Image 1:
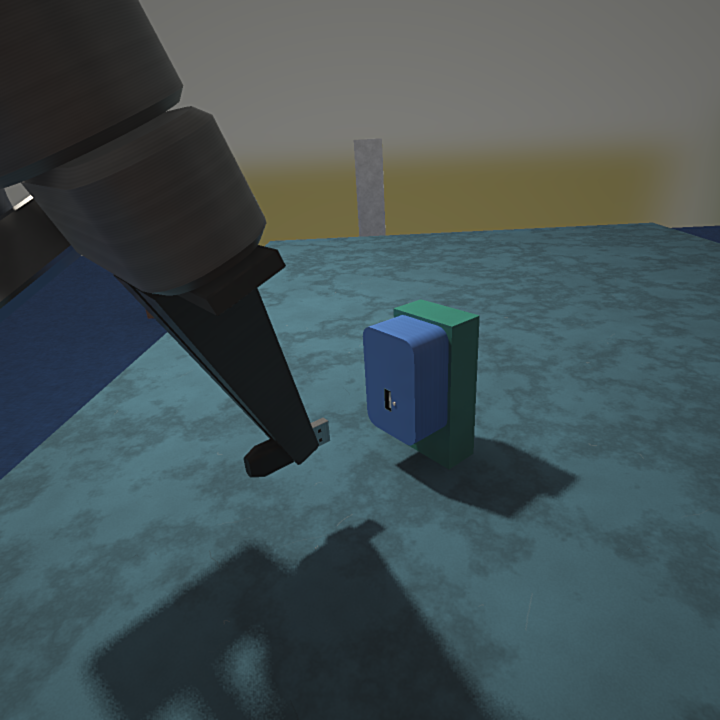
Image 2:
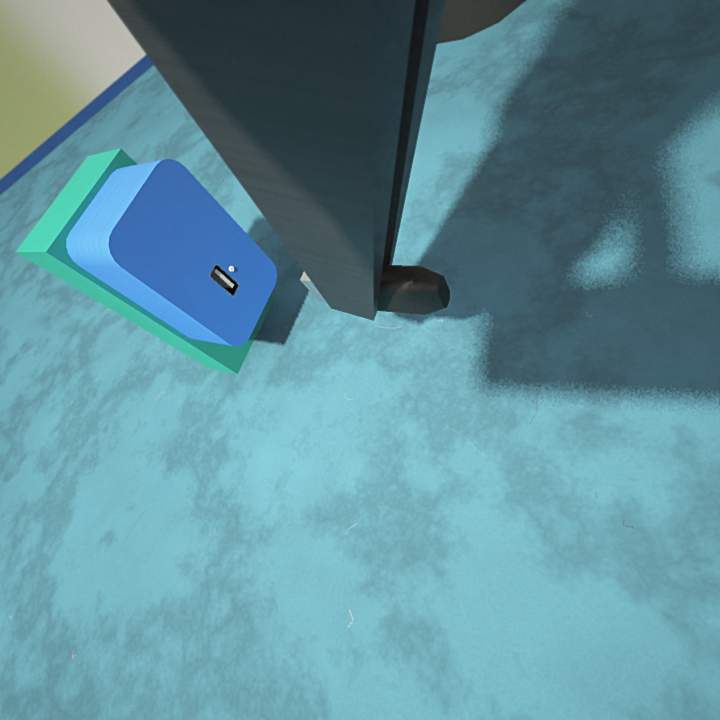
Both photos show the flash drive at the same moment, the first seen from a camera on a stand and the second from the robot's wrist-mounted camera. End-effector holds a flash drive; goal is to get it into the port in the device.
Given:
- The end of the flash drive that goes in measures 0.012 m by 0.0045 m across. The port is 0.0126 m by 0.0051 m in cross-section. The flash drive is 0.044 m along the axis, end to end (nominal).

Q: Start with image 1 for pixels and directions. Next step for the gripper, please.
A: It's lined up and straight, so slide it straight in.
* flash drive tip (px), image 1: [326, 429]
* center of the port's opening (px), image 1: [387, 400]
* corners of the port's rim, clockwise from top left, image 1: [384, 388], [390, 391], [391, 411], [385, 408]
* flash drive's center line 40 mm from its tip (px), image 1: [254, 463]
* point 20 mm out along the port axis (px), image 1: [359, 413]
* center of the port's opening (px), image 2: [224, 280]
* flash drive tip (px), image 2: [312, 285]
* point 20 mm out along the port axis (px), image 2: [264, 282]
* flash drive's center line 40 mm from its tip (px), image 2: [431, 291]
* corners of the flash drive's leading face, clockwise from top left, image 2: [305, 267], [324, 290], [319, 302], [299, 280]
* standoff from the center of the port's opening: 40.8 mm
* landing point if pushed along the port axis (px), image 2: [224, 280]
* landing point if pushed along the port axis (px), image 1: [387, 400]
